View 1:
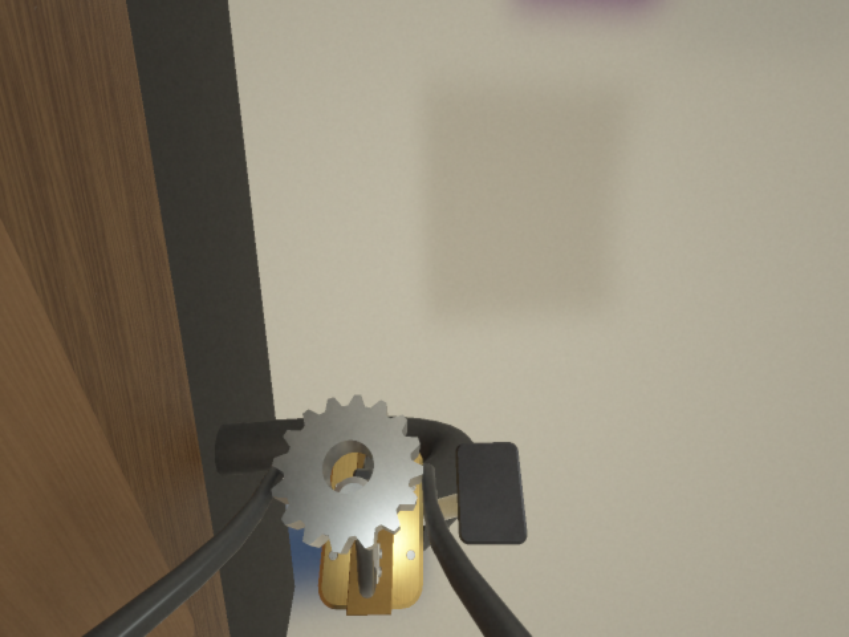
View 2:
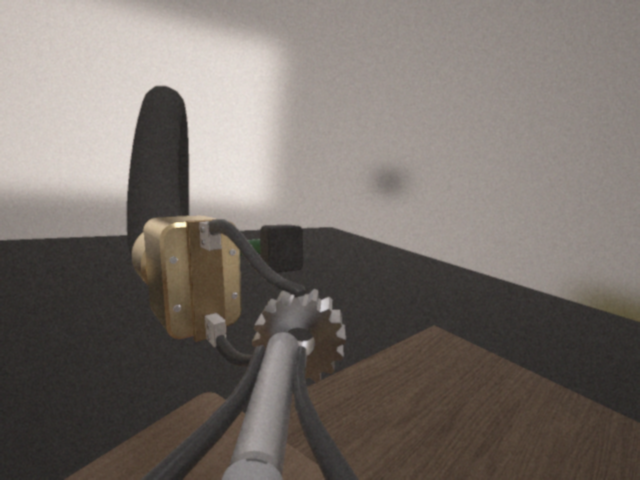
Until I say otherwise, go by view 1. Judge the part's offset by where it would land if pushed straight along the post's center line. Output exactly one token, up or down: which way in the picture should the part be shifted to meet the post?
down
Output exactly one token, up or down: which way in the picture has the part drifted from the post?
up
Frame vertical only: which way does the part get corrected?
Toward the bottom
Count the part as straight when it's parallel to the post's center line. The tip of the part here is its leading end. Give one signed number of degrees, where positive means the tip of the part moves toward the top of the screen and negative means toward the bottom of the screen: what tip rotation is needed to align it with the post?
3
